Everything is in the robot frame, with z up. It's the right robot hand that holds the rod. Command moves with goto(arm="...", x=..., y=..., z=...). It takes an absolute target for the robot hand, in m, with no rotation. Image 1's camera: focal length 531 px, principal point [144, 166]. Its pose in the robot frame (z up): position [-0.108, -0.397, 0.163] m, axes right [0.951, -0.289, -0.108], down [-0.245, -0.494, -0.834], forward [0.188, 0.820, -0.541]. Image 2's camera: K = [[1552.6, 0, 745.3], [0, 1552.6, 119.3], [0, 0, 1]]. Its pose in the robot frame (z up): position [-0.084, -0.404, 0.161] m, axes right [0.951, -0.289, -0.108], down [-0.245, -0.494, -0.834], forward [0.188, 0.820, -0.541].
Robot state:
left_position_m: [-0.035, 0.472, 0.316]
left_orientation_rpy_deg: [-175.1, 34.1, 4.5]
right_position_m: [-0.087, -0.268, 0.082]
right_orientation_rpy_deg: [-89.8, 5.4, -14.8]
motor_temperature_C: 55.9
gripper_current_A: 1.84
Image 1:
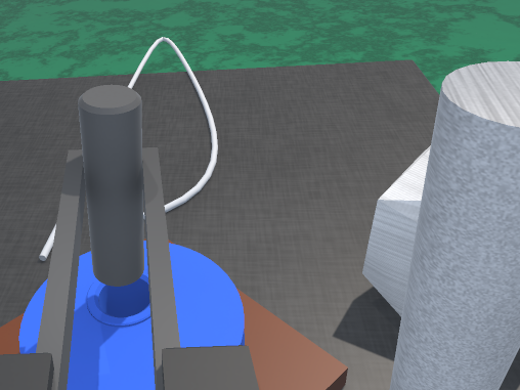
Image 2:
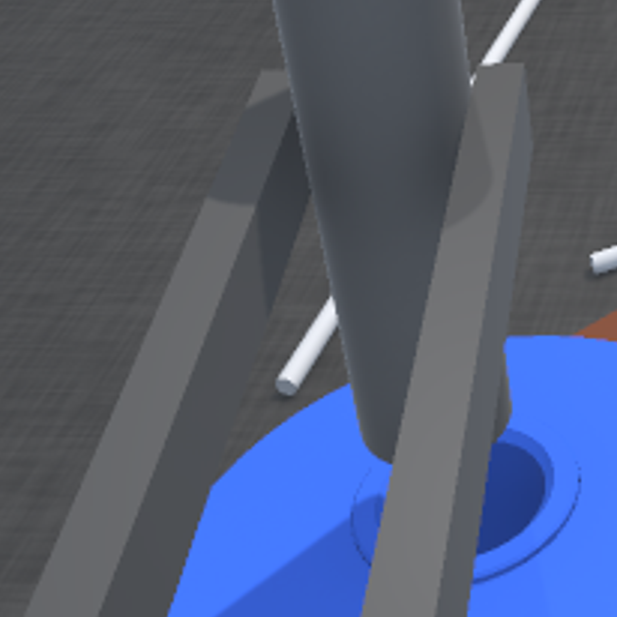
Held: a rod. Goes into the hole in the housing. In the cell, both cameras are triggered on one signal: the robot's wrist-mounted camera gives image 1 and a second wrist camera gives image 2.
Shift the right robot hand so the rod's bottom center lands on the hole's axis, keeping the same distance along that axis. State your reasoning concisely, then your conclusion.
Now at [-0.087, -0.268, 0.082]
Move by [0.001, 0.001, 0.000]
x: -0.087 + 0.001 = -0.086
y: -0.268 + 0.001 = -0.267
z: 0.082 + 0.000 = 0.082
So: goto(arm="right", x=-0.086, y=-0.267, z=0.082)

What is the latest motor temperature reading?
55.9 C

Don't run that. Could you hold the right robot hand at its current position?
goto(arm="right", x=-0.087, y=-0.268, z=0.082)
